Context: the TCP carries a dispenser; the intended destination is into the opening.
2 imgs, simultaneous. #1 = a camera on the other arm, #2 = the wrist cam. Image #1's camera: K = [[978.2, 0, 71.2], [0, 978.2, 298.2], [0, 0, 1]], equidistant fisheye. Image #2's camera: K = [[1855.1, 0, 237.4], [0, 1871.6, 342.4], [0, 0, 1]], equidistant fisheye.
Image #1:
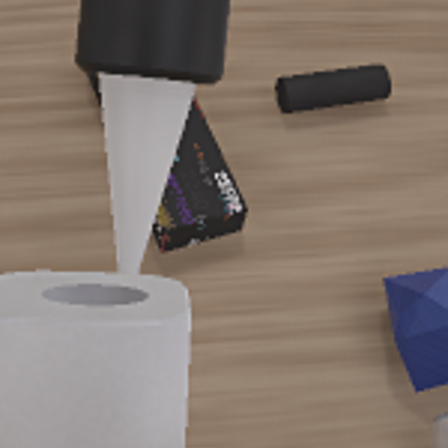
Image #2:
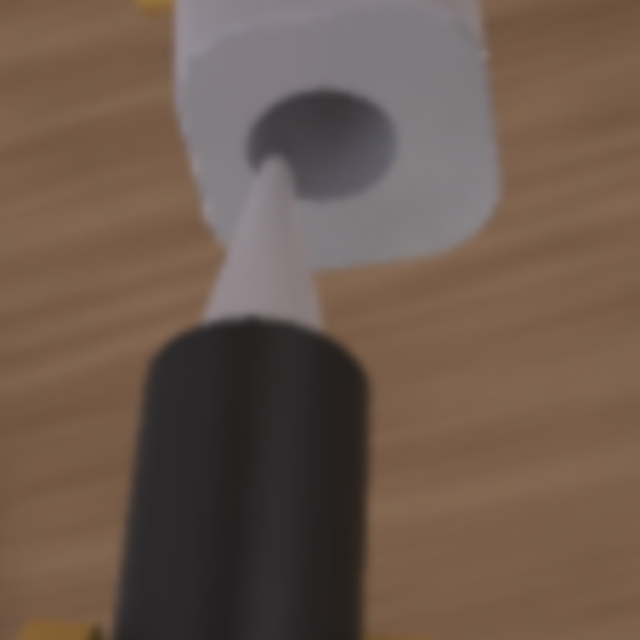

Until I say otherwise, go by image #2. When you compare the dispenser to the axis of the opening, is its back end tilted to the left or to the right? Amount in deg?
5° left
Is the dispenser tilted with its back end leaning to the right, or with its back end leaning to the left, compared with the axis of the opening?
left
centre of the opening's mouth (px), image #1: (95, 294)
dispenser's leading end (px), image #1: (127, 273)
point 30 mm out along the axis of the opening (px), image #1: (99, 31)
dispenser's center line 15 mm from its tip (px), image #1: (141, 141)
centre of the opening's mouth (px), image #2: (322, 147)
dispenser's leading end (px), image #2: (275, 166)
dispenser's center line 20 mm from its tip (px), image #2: (260, 360)
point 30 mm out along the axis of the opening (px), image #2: (339, 442)
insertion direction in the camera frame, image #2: [-0.01, -0.76, 0.65]
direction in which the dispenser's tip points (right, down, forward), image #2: [0.07, -0.76, 0.64]
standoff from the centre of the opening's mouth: 2.8 mm
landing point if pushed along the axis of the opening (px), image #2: (274, 142)
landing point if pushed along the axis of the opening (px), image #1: (127, 297)
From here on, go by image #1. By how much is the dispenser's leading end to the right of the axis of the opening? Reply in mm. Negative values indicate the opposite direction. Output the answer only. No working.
3.7
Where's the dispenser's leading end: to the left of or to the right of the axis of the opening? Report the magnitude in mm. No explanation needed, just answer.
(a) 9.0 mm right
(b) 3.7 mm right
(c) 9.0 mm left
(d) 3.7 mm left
b
